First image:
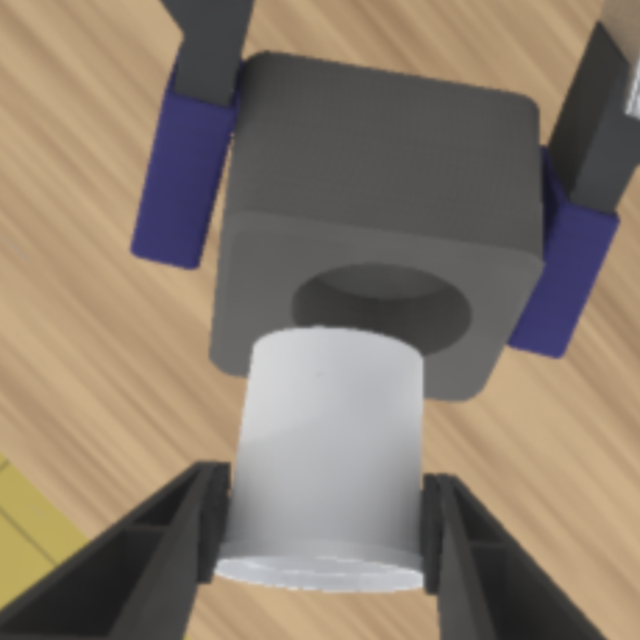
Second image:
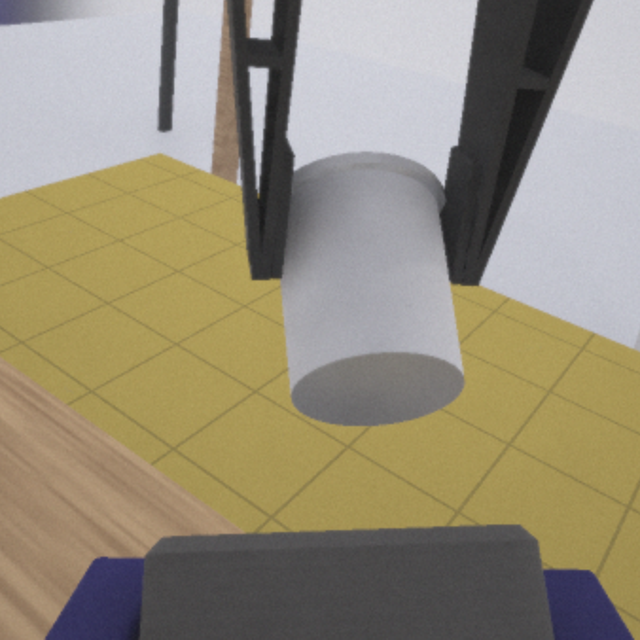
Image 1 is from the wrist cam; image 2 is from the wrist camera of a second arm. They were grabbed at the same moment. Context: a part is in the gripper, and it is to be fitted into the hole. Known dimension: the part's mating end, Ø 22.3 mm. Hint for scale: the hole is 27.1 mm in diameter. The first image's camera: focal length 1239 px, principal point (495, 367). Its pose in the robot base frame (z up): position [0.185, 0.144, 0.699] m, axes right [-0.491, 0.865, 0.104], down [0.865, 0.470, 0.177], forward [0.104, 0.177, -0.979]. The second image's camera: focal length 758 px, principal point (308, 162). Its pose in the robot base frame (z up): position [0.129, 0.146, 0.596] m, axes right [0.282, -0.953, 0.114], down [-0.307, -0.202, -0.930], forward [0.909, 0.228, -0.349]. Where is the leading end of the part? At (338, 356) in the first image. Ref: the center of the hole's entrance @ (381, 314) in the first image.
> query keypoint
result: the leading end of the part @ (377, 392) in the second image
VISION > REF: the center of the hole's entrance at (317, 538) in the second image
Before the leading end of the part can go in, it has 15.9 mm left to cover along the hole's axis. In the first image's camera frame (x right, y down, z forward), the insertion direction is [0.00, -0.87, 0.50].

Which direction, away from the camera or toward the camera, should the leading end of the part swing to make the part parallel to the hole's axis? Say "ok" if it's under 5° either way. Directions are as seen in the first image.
away
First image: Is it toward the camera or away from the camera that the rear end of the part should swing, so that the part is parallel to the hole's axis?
toward
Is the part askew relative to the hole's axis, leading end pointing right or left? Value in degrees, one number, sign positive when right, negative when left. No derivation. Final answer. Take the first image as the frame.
1
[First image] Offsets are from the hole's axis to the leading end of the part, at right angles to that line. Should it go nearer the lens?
No
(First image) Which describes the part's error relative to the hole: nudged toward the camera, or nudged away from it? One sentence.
It's nudged toward the camera.
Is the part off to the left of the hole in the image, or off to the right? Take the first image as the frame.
It's off to the left.
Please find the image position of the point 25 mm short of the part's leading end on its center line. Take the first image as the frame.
(323, 543)
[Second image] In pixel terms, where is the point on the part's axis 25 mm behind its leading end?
(358, 233)
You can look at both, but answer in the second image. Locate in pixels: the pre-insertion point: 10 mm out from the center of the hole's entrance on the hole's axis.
(314, 458)
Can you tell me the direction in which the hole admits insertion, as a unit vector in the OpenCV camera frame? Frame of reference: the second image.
[0.04, 0.87, -0.48]
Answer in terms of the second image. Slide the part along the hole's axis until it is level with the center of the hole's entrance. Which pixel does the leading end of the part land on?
(388, 530)
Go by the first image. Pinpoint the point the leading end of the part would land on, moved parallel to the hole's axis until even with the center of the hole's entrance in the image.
(346, 257)
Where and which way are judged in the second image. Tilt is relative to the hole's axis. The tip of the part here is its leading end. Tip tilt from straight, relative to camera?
12° toward the camera.
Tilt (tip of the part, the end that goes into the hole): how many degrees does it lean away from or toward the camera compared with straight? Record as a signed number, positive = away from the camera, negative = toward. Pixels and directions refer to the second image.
-12°
